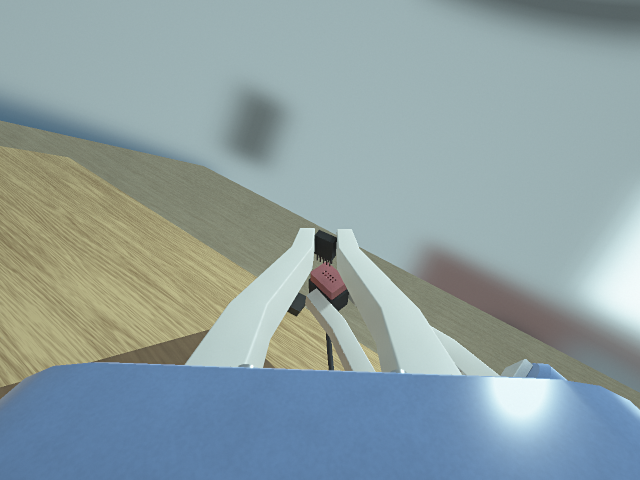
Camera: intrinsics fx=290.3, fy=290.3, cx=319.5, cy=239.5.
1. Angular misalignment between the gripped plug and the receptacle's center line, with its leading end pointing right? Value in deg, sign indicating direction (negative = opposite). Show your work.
Leading end at [324, 261]
20 mm back along its center line: [325, 242]
If it were straight, that would be at [324, 241]
The difference has a component of 0.8 px right
At about 1.55 px/mm, that's 0.8 / 1.55 = 0.5 mm
Its back end leans asin(0.5 / 20) = 1° that way, so its leading end points left
Answer: -1
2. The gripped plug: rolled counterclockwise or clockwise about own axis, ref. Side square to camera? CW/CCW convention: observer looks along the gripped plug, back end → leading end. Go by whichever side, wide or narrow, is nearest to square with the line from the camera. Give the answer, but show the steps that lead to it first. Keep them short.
Across its leading end, its midline runs from [317, 258] to [331, 265]
Square to the camera, that would run from [316, 261] to [332, 262]
So it's rolled about 27° clockwise
Answer: clockwise
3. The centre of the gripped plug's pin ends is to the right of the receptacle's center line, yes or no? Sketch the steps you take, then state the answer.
Leading end at [324, 261], receptacle at [329, 276]
Gap along the axis ≈ 11.9 mm
Pushed straight in, it lands at [324, 272]
Its miss has a component of 5.2 px left
Scale that way ≈ 1.39 px/mm
Offset = 5.2 / 1.39 = 3.7 mm
Answer: no
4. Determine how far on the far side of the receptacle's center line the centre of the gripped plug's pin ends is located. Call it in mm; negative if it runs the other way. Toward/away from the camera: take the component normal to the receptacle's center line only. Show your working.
Leading end at [324, 261], receptacle at [329, 276]
Gap along the axis ≈ 11.9 mm
Pushed straight in, it lands at [324, 272]
Its miss has a component of 3.8 px to the far side
Scale that way ≈ 1.1 px/mm
Offset = 3.8 / 1.1 = 3.5 mm
Answer: 3.5
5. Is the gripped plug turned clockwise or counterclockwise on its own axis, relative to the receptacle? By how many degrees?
counterclockwise, 18°
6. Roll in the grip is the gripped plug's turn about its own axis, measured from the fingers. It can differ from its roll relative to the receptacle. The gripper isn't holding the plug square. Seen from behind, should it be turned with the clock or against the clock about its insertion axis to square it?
It should be turned against the clock.
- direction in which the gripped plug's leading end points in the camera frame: [-0.03, 0.69, 0.72]
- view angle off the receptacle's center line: 38°
